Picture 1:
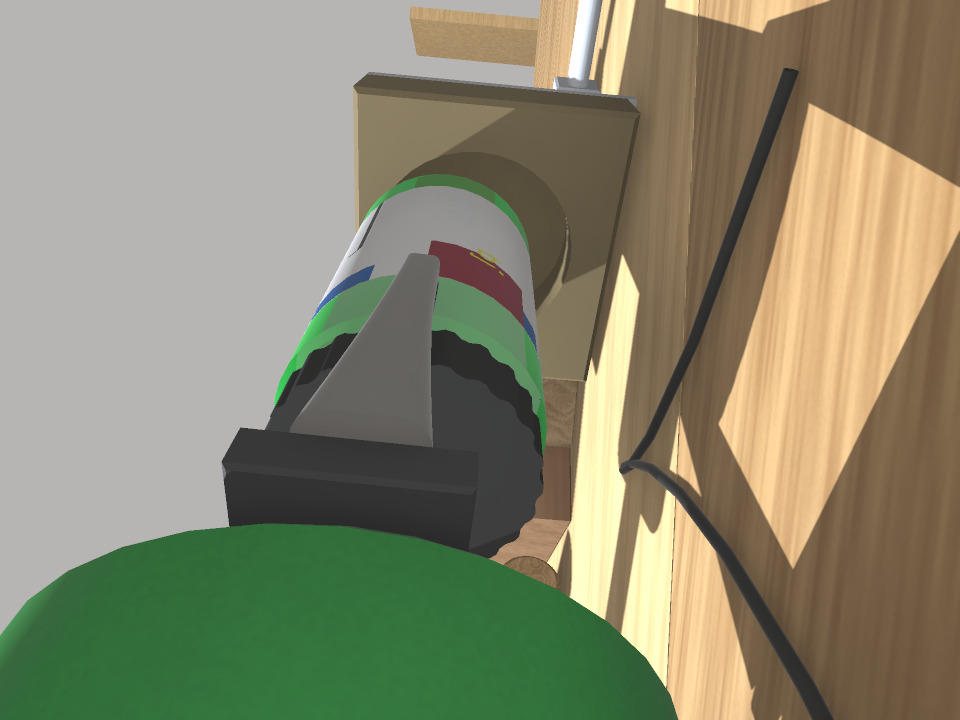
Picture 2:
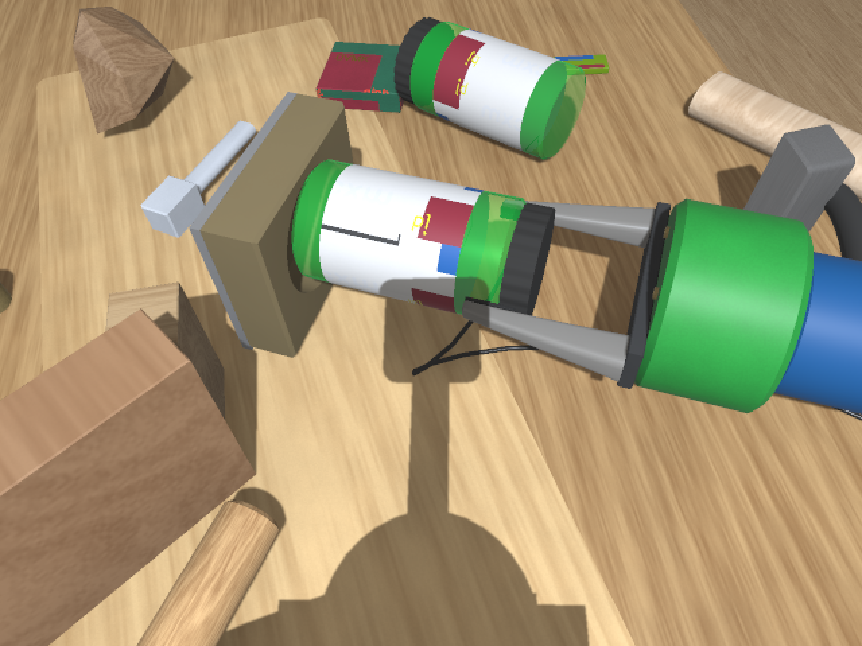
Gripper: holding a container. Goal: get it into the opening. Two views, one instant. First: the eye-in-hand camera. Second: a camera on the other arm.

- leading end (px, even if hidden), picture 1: (443,258)
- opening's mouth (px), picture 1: (472,252)
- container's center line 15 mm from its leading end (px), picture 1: (439,277)
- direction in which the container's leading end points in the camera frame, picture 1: [0.03, -0.52, 0.85]
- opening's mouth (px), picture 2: (318,228)
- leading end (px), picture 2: (317,218)
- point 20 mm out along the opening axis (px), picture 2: (357,236)
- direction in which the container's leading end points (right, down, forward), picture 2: [-0.95, -0.24, 0.21]
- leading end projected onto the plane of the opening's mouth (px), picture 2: (313,217)
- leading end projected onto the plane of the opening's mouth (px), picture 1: (443,255)

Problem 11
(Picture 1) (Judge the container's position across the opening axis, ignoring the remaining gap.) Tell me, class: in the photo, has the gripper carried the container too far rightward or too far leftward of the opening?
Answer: It has carried it too far leftward.

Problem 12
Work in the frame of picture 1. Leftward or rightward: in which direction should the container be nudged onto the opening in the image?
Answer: Rightward

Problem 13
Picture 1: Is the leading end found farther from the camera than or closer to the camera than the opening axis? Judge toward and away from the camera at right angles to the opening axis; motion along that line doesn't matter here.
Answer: farther

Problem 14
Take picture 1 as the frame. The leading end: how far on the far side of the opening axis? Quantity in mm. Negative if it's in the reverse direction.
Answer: 3

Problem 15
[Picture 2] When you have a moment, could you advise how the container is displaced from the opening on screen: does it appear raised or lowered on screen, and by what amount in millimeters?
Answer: Raised, 4 mm
